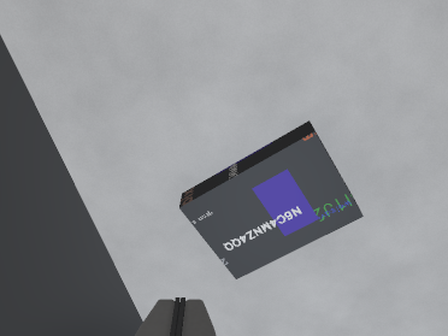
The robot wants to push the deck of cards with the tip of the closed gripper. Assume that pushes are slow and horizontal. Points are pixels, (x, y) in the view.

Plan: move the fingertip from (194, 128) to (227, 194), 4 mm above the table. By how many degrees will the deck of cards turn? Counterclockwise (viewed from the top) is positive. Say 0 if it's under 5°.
20
